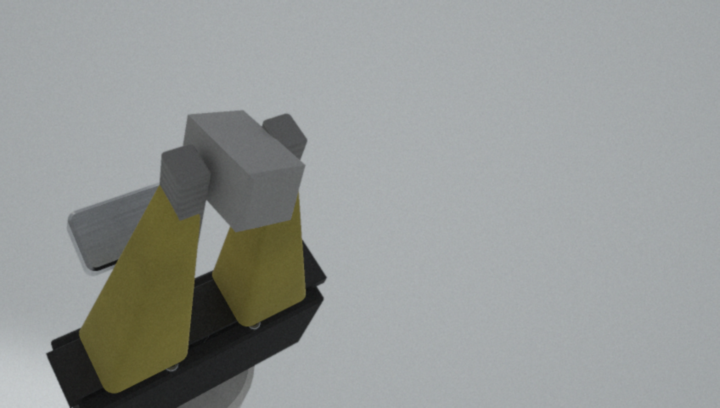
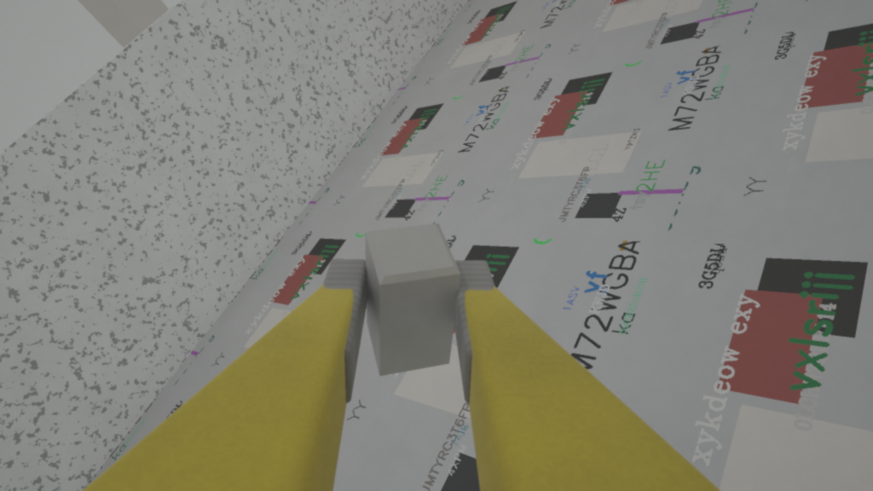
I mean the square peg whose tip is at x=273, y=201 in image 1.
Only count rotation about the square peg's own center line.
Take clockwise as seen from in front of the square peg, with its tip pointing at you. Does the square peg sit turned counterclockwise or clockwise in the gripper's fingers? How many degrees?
clockwise, 14°

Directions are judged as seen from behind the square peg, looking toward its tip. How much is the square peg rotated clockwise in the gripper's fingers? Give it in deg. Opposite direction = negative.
-14
